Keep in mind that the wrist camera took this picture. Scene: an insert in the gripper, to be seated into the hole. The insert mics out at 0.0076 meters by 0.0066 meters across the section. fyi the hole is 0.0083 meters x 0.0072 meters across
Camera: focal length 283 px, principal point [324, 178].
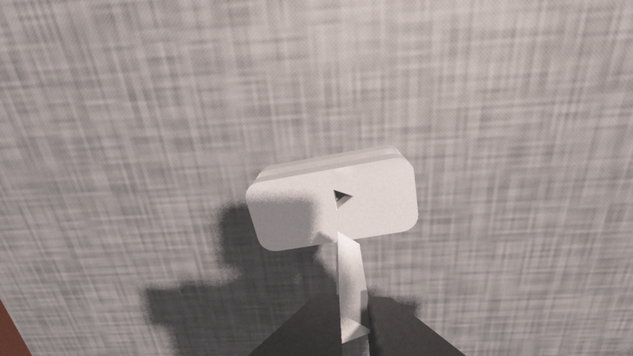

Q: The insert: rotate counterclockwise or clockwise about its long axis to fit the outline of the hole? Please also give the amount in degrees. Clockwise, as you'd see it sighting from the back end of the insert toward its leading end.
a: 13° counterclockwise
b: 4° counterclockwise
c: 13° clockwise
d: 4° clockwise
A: a
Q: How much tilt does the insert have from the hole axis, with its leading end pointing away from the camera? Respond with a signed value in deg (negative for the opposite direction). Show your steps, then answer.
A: If it were straight, the insert would be seen about 32° from end-on
It's seen about 30° from end-on
Its back end leans 32 - 30 = 2° towards the camera, so its leading end points away from the camera
=> 2
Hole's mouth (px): [341, 198]
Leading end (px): [344, 243]
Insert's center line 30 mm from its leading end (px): [349, 323]
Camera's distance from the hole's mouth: 11.3 cm
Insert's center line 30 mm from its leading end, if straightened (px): [350, 328]
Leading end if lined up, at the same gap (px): [344, 241]
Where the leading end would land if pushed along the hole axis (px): [341, 200]
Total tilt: 2°
